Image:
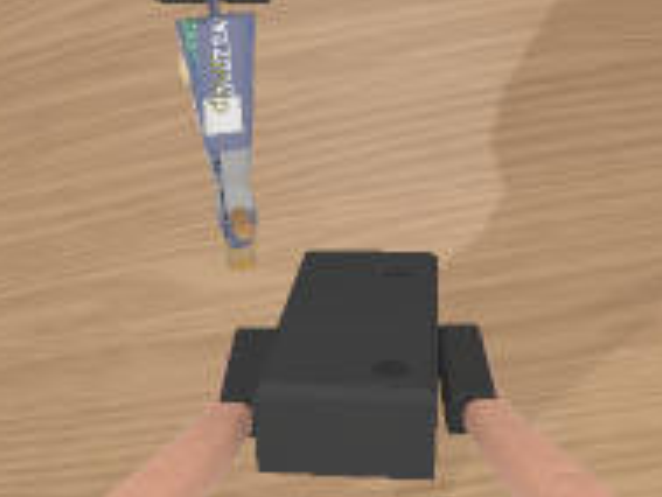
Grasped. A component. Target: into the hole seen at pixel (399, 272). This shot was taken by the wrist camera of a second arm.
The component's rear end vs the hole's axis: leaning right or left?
Left

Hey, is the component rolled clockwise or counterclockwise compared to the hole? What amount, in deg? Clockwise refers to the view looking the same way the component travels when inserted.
Unclear from this view: probably between 9 degrees clockwise and 49 degrees counterclockwise. A closer look or another angle would help.

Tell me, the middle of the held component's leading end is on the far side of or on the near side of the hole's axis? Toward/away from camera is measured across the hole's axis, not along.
Far side

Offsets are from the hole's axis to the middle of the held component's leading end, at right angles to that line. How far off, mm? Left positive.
31.5 mm

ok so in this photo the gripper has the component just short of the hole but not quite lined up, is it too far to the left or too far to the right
too far to the left

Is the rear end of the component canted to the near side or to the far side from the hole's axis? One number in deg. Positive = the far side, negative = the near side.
+1
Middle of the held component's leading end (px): (242, 266)
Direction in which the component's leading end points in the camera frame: [0.07, 0.89, 0.45]
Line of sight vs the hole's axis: 68 degrees
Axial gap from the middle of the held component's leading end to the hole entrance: 0.3 mm
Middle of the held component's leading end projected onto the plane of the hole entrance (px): (242, 268)
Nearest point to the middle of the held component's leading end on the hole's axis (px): (399, 271)
